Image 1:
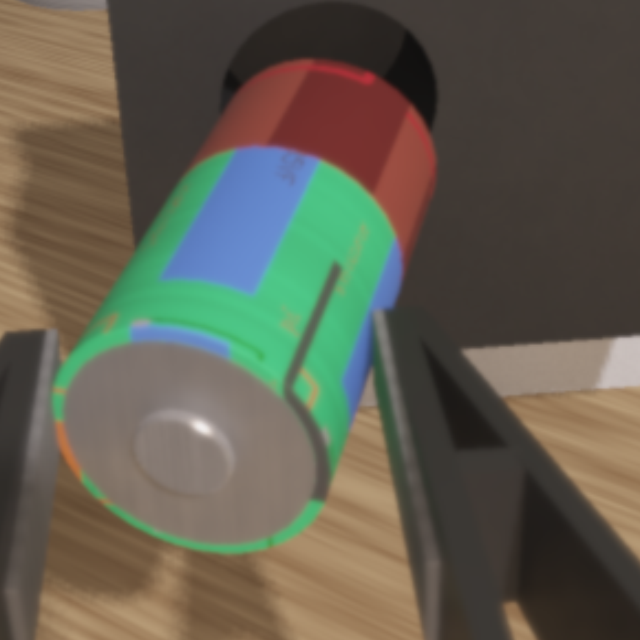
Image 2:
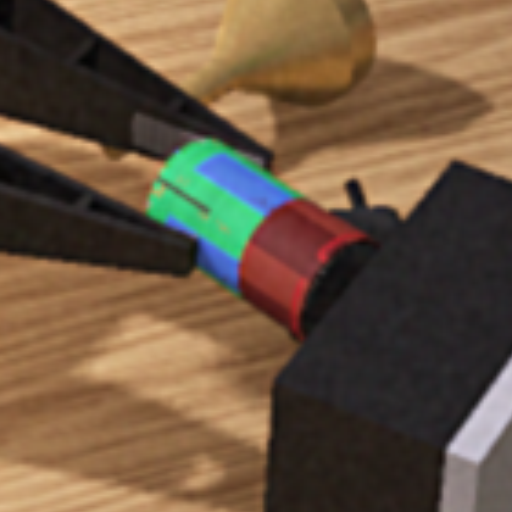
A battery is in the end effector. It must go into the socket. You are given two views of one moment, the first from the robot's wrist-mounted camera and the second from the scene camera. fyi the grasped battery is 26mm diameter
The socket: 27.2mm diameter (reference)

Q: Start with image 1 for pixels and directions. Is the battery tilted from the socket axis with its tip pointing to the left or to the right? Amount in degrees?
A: Right, 20 degrees
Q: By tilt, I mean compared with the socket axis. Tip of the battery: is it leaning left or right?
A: Right.
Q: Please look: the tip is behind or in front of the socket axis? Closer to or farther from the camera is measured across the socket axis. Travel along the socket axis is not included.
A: Behind
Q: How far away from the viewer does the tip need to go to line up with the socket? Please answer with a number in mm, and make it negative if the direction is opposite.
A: -1
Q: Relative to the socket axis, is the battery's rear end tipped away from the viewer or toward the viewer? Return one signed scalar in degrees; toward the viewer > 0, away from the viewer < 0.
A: -1
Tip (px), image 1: [327, 157]
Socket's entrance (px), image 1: [329, 104]
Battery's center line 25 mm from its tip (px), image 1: [266, 281]
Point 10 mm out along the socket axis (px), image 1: [336, 140]
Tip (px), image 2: [345, 295]
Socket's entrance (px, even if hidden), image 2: [391, 312]
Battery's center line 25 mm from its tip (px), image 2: [265, 242]
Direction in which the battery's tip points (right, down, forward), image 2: [0.66, 0.31, -0.68]
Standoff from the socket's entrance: 11 mm
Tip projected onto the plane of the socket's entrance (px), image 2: [394, 314]
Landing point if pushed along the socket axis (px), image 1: [318, 115]
